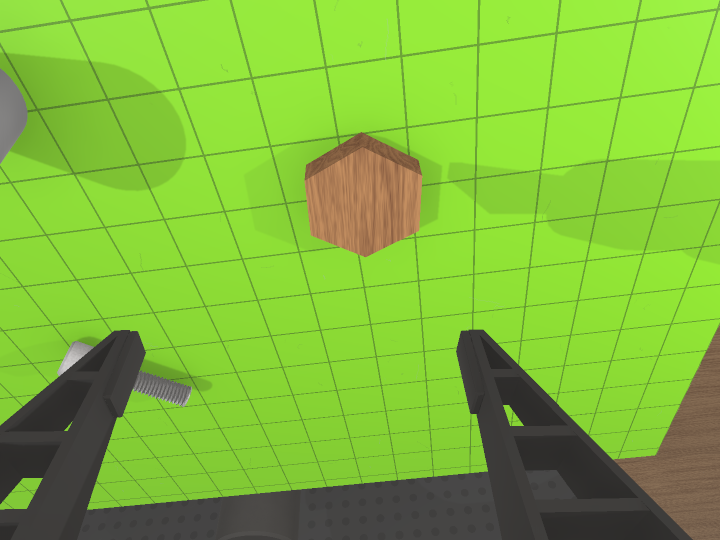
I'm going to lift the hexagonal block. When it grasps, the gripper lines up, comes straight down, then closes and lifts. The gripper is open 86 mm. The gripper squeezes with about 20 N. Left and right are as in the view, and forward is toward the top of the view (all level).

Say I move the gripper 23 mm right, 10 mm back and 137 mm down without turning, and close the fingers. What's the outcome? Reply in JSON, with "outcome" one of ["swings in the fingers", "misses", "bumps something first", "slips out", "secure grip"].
{"outcome": "slips out"}

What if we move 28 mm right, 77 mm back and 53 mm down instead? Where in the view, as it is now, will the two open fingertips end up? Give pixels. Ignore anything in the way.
[287, 363] and [476, 362]

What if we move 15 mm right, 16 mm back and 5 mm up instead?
[207, 389] and [505, 387]
